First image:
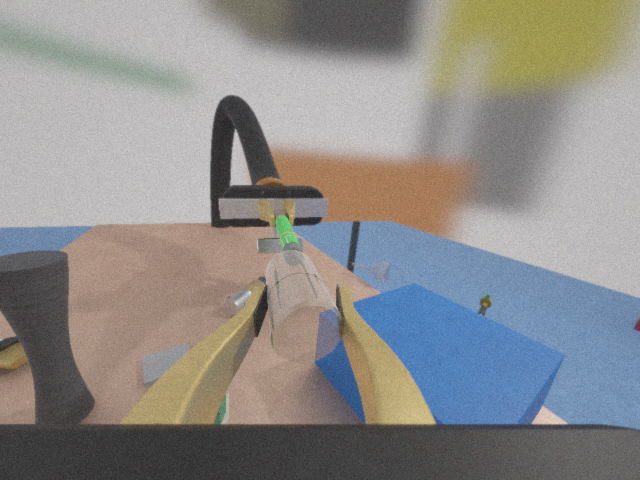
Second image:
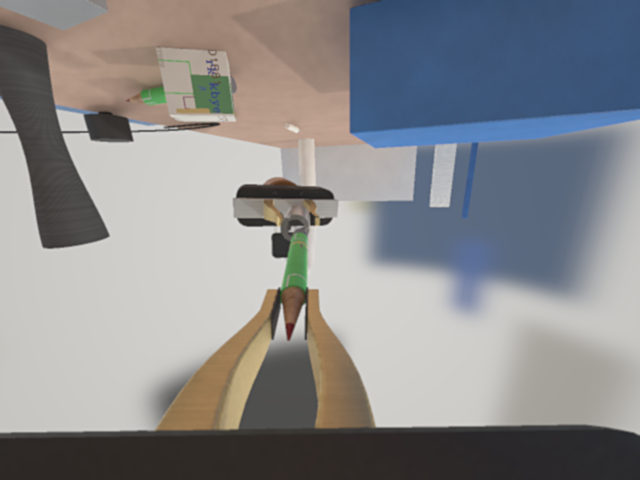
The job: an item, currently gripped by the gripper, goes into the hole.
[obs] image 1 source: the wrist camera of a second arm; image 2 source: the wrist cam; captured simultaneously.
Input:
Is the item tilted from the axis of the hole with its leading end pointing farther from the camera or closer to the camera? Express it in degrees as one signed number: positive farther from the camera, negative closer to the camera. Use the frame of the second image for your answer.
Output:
0

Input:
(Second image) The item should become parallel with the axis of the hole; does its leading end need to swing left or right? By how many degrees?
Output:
Right, 1°

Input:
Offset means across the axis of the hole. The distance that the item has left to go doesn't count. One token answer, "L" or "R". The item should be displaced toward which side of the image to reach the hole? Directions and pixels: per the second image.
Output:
L
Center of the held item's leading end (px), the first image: (294, 257)
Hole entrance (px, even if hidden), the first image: (290, 272)
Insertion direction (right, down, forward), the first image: [0.25, 0.30, -0.92]
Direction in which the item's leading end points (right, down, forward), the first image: [0.23, 0.31, -0.92]
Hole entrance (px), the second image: (295, 228)
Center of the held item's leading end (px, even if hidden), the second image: (300, 235)
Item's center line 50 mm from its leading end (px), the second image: (297, 258)
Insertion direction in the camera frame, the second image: [-0.03, -0.31, 0.95]
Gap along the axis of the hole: 20.3 mm
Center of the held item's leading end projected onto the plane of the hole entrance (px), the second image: (301, 229)
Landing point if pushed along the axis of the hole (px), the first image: (299, 270)

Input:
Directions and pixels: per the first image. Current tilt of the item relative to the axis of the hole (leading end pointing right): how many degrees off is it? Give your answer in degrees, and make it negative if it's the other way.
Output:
-1
